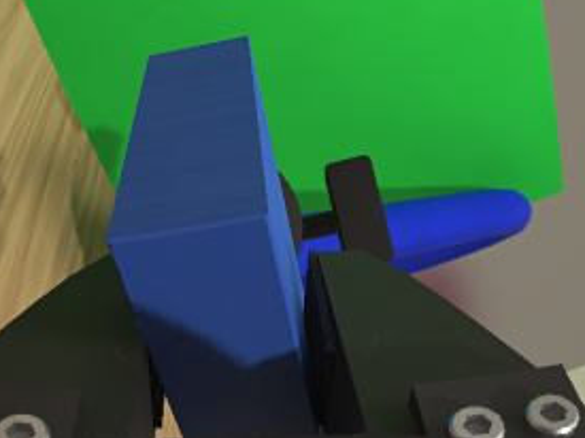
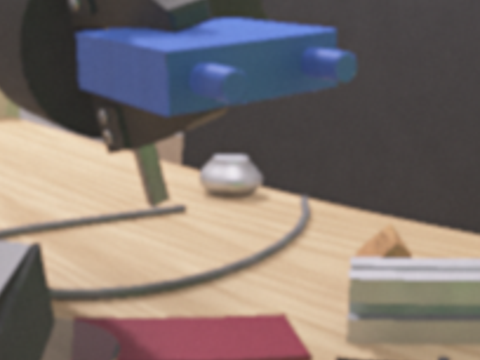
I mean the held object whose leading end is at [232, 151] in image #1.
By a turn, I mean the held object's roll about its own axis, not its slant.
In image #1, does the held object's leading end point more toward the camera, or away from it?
Away

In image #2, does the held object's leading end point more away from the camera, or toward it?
Toward

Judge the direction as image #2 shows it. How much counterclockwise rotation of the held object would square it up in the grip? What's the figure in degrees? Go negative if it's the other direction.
12
